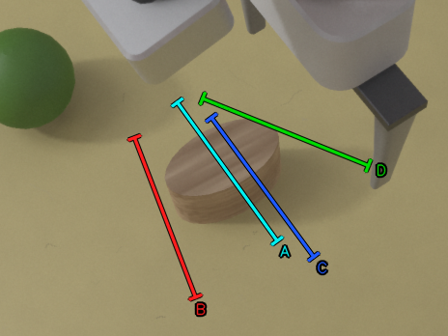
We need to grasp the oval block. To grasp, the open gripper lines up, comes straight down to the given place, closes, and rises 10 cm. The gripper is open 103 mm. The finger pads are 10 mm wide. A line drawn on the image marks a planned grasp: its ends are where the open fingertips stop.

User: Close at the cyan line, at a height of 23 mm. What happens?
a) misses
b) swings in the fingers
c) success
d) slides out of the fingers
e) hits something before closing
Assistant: c
